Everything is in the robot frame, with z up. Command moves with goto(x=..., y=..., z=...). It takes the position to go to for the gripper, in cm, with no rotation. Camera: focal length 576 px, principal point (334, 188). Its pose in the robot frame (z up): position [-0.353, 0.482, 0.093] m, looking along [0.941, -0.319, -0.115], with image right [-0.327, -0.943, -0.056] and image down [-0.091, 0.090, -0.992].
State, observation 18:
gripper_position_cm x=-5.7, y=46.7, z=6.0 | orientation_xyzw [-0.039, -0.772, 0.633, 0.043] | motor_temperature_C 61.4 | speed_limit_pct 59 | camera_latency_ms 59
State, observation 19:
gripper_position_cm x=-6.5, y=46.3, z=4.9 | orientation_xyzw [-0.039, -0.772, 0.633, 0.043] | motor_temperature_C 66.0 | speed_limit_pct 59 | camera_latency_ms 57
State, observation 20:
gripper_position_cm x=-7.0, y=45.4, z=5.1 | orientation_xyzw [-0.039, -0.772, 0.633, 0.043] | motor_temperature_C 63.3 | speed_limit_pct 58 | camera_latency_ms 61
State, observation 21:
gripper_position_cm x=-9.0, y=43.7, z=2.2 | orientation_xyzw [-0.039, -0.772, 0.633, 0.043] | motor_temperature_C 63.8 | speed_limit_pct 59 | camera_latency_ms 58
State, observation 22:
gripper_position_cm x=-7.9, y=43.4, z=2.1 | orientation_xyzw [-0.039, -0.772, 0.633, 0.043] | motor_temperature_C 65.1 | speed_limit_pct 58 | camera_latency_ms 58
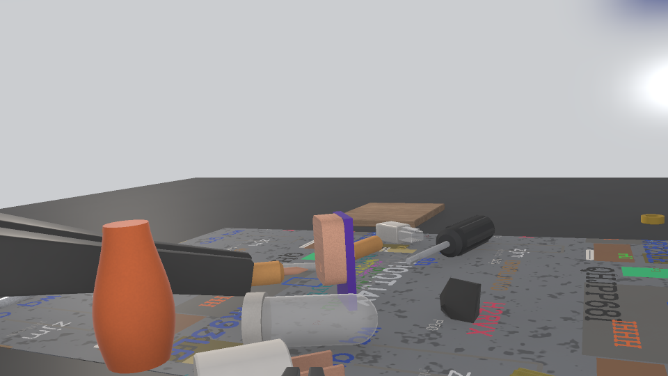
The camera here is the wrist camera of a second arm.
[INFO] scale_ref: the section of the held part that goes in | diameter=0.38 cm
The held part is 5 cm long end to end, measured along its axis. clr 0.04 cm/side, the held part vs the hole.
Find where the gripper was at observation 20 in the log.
x=-7.0, y=45.4, z=5.1
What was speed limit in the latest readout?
58%
